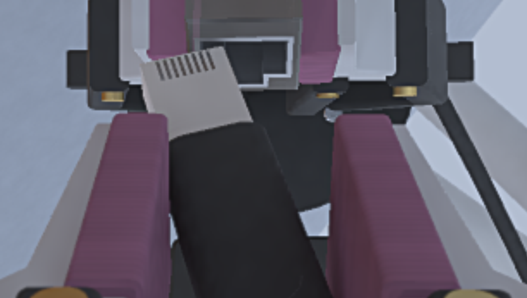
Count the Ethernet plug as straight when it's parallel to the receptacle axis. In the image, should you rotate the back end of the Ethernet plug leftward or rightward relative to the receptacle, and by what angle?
Leftward, 16°
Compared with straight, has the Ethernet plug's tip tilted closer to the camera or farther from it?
Farther from the camera.
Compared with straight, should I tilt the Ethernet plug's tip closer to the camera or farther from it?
Closer to the camera.
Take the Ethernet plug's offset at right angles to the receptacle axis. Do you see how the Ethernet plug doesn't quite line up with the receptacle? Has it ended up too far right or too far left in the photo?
It's ended up too far left.
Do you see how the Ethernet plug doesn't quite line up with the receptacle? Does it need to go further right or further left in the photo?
It needs to go further right.
